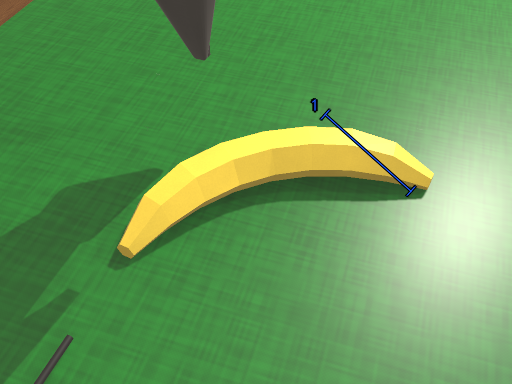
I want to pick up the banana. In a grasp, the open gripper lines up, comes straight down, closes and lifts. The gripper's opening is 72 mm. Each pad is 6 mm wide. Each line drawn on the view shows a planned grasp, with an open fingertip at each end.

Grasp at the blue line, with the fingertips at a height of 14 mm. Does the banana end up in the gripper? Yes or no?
No
